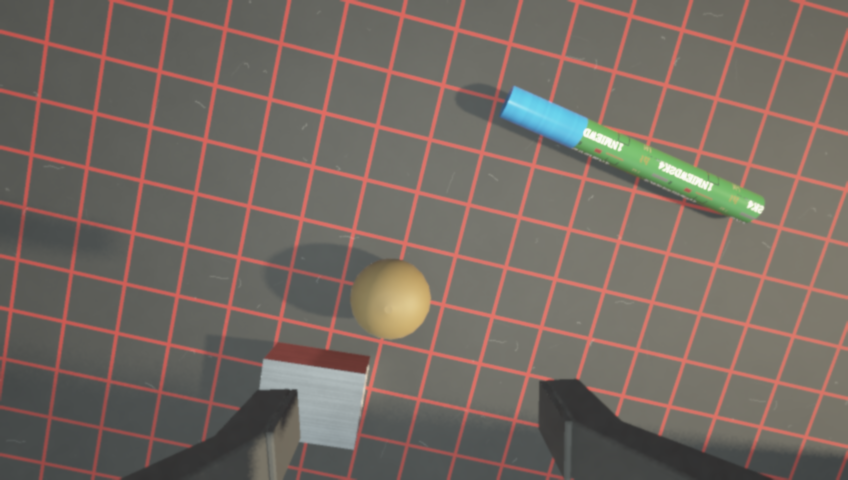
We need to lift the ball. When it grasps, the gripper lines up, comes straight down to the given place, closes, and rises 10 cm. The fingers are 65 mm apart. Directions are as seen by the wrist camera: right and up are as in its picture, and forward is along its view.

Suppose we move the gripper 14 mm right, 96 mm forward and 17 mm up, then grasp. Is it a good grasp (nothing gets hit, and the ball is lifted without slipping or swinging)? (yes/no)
no

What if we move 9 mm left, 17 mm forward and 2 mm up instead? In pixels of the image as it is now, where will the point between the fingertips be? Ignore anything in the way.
(392, 382)

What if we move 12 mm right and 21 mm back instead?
(471, 444)
